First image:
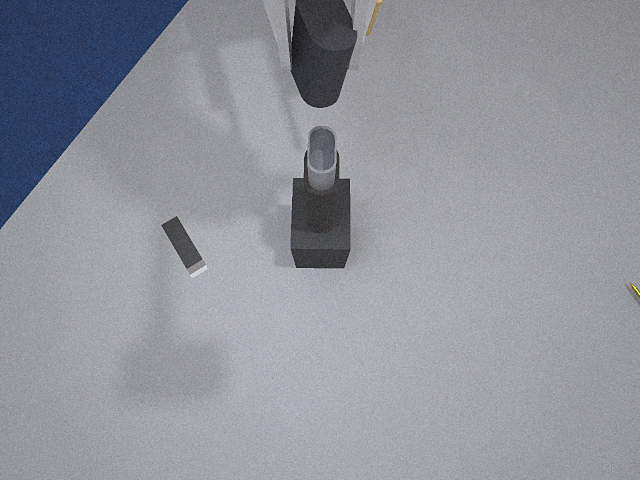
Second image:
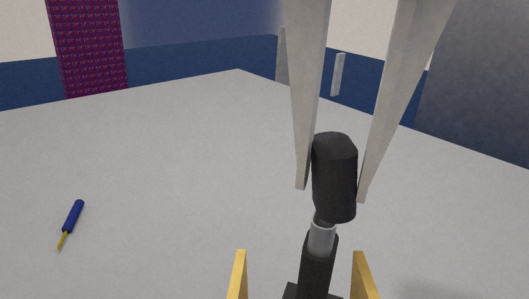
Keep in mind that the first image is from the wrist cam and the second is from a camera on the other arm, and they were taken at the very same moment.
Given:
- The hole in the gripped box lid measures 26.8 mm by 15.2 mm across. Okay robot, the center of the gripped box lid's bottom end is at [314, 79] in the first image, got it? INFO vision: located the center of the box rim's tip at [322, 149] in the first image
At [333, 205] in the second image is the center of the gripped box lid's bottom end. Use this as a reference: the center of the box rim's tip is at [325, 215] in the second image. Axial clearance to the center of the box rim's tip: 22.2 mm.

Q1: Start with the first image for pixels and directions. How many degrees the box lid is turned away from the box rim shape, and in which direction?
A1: 22° counterclockwise

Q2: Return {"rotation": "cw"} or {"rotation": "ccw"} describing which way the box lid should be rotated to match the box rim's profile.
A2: {"rotation": "cw"}

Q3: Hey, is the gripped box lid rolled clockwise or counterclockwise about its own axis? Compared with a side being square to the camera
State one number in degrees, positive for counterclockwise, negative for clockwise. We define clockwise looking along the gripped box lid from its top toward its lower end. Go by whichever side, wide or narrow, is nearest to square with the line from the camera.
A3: 30

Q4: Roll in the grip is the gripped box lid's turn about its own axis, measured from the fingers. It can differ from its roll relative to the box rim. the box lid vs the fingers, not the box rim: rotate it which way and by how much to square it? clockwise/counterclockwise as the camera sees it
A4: clockwise, 21°

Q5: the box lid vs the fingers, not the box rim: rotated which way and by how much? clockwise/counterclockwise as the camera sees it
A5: counterclockwise, 21°

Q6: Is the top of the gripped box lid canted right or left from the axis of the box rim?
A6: right

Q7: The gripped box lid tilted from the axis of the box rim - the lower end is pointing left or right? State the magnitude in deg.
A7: left, 9°

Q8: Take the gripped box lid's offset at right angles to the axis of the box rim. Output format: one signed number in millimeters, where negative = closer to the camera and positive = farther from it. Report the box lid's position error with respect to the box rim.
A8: 20.9

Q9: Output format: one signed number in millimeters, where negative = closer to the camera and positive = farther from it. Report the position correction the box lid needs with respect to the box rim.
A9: -20.9

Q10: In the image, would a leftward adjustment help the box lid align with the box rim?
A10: No

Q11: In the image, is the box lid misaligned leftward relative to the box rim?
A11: Yes
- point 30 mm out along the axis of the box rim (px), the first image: [322, 110]
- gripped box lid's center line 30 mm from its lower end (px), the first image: [325, 20]
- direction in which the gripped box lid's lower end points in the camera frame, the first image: [-0.15, 0.27, 0.95]
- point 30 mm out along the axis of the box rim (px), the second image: [333, 168]
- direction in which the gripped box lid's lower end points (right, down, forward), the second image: [0.09, 0.90, 0.43]
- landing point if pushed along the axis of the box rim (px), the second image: [326, 241]
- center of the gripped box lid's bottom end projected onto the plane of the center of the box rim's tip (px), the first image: [314, 111]
